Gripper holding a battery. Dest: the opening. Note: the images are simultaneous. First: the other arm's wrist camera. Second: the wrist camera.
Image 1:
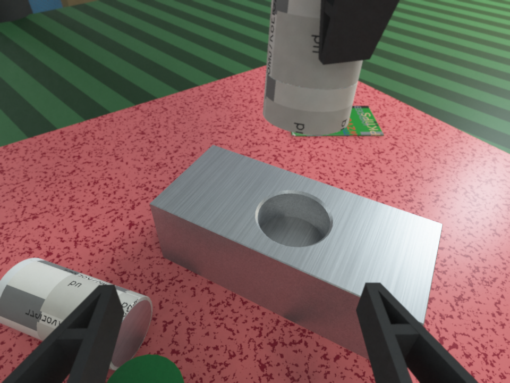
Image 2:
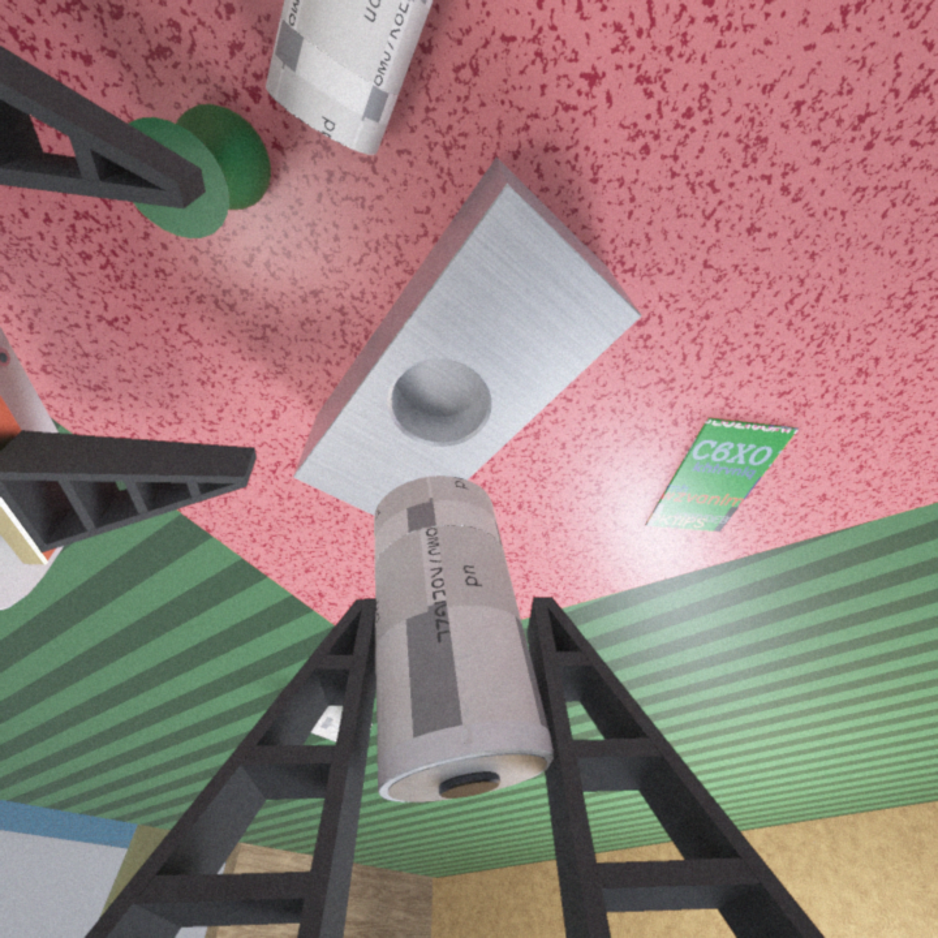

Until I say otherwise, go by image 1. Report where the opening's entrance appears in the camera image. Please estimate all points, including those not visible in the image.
(293, 216)

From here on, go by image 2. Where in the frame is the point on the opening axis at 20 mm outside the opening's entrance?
(438, 448)

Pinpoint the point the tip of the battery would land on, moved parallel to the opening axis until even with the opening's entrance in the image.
(439, 402)

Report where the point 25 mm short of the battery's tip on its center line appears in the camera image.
(448, 621)

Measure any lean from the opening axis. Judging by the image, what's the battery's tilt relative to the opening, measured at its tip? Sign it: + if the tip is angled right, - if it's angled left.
-8°

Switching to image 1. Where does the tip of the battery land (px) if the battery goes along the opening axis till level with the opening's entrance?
(291, 216)

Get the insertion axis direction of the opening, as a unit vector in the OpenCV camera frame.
[-0.02, 0.73, 0.68]

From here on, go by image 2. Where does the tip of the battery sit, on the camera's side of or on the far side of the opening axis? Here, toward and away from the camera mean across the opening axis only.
camera's side

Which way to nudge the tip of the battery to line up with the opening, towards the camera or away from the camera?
away

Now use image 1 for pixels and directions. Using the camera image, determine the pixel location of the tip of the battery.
(305, 116)

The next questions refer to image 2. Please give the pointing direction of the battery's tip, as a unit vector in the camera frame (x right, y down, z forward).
[-0.16, -0.71, 0.69]

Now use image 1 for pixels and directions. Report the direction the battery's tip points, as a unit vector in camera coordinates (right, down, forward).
[-0.06, 0.82, 0.57]

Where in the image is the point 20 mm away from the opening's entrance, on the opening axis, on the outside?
(299, 177)

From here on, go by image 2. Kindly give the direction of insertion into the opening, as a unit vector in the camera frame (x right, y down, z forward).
[-0.03, -0.67, 0.74]

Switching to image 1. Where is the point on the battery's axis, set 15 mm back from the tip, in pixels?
(312, 66)

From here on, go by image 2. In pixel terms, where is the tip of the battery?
(434, 516)

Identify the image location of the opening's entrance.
(439, 406)

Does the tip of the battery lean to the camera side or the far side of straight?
It leans to the camera side, by 3°.

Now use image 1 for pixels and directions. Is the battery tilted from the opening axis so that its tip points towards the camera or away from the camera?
towards

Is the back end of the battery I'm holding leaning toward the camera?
No.
